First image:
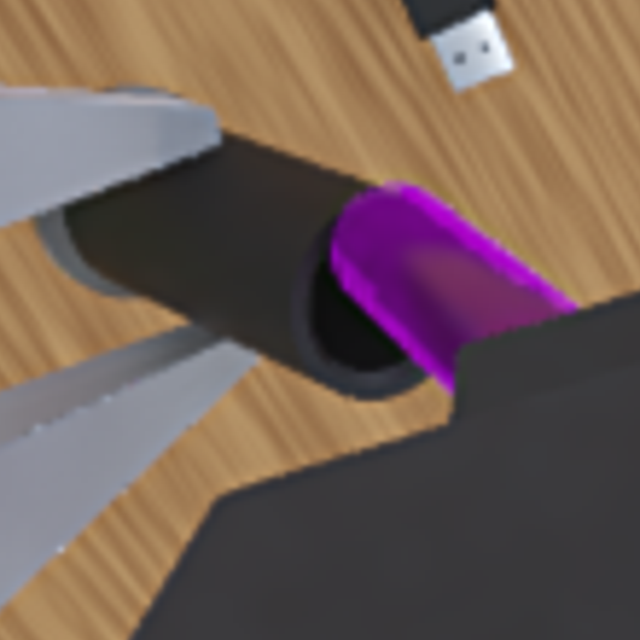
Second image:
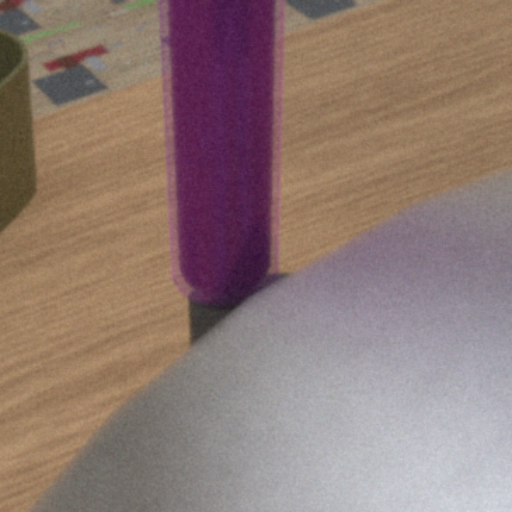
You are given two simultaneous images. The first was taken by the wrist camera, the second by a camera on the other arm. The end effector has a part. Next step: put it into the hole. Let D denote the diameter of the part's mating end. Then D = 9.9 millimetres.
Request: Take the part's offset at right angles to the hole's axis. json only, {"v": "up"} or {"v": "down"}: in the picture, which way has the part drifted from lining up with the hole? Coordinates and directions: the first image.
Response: {"v": "up"}
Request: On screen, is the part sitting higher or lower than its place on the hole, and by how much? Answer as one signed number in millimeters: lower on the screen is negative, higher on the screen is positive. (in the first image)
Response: +4.2 mm
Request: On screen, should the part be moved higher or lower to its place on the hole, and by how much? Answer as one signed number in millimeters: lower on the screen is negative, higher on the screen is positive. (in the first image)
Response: -4.2 mm
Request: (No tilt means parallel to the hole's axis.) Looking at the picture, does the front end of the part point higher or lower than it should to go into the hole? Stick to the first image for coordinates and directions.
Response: higher
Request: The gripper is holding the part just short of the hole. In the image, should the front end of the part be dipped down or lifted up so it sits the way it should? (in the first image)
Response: down
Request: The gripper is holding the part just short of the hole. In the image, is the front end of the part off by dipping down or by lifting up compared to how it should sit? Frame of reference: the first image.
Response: up
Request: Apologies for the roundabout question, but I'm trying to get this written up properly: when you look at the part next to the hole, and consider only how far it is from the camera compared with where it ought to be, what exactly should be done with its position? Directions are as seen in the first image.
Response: Move it farther from the camera
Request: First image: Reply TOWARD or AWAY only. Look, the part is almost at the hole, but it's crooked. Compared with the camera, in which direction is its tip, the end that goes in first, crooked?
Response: AWAY
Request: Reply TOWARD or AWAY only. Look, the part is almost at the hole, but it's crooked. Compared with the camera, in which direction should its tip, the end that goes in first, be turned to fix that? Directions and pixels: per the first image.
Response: TOWARD
